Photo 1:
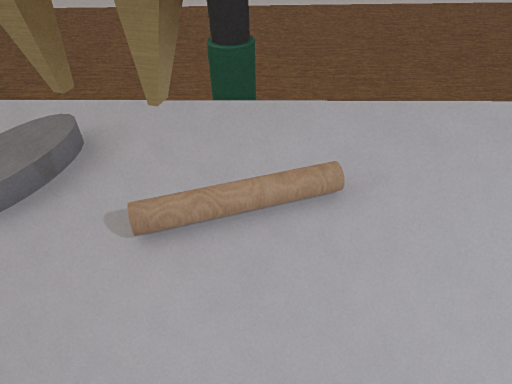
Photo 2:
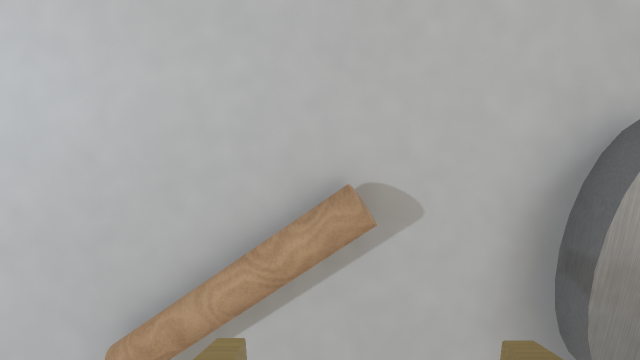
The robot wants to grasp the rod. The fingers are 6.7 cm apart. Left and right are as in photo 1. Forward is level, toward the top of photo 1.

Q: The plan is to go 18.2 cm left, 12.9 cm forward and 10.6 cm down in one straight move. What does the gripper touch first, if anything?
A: The oval solid steel block
